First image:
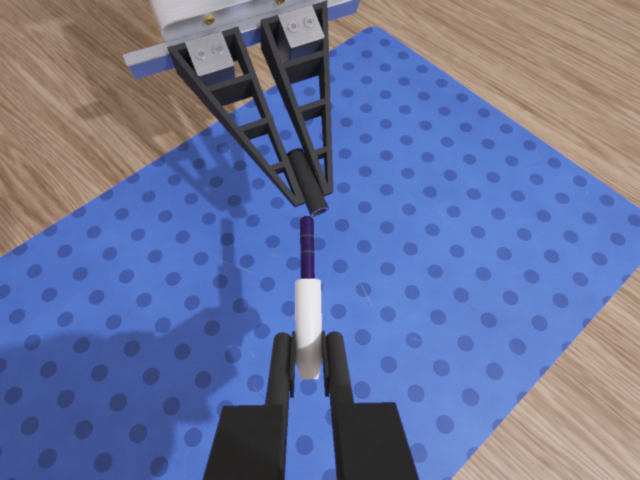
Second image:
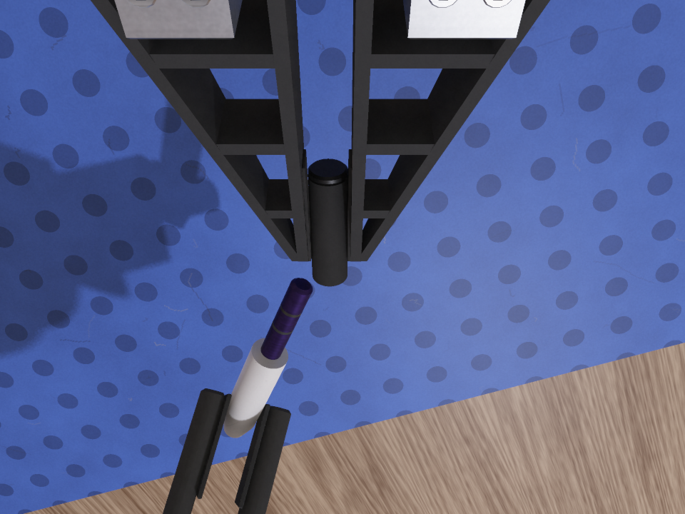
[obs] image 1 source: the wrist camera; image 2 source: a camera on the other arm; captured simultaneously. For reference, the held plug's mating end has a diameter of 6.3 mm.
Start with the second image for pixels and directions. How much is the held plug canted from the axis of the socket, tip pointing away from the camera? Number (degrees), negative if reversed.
-1.9
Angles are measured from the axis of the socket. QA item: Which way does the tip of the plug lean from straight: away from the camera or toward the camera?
The tip leans 1.9° toward the camera.
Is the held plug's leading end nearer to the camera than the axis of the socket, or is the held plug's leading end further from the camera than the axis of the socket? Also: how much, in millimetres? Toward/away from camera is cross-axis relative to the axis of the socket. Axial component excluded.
2.1 mm nearer
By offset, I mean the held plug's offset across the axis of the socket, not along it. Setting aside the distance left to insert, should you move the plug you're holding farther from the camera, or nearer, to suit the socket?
Farther
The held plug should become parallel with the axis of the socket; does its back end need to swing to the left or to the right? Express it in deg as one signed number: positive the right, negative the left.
21.3
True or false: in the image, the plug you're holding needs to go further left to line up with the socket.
False
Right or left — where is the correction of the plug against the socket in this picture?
Right
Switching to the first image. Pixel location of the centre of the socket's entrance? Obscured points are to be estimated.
(319, 212)
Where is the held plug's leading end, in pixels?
(306, 217)
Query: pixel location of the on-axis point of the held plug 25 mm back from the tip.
(307, 270)
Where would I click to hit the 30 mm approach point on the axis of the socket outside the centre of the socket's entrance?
(345, 269)
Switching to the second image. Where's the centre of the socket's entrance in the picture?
(329, 274)
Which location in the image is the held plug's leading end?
(302, 283)
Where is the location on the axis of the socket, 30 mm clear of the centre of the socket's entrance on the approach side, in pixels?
(331, 349)
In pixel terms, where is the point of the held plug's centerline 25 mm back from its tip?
(275, 342)
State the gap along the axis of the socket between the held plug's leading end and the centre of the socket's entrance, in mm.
1.1
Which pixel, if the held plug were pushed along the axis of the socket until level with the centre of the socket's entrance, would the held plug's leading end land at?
(302, 280)
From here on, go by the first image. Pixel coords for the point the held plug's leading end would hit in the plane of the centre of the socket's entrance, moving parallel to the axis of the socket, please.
(305, 215)
